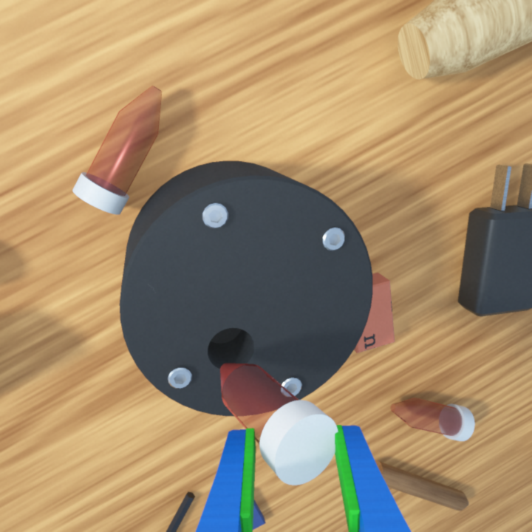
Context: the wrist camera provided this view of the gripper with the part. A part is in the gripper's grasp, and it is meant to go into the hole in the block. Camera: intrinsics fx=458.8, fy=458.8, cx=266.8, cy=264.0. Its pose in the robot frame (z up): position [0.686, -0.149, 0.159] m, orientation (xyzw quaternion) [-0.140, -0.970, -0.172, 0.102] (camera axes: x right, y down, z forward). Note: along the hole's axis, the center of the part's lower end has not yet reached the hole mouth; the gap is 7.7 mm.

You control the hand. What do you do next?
Tilt the part's back end 16° to the left, pivoting on its tip. Shift the part 3.2 mm to the right and 0.6 mm toward the viewer. Then guide it straight in.
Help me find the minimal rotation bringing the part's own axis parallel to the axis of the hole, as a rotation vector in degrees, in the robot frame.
[1, 16, 0]
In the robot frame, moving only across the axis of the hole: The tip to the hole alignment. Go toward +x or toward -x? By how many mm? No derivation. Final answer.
-x, 3.2 mm
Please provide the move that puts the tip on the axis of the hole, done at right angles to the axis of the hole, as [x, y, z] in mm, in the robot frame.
[-3.2, -0.6, 0.0]
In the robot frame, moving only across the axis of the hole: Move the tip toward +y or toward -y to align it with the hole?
-y
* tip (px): (225, 368)
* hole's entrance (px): (231, 349)
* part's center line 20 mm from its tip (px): (261, 403)
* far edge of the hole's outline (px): (237, 368)
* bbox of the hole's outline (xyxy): [207, 327, 254, 370]
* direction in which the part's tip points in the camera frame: [-0.50, -0.23, 0.84]
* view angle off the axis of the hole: 30°
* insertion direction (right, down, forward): [-0.25, -0.30, 0.92]
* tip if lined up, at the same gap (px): (236, 362)
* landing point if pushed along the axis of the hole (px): (221, 354)
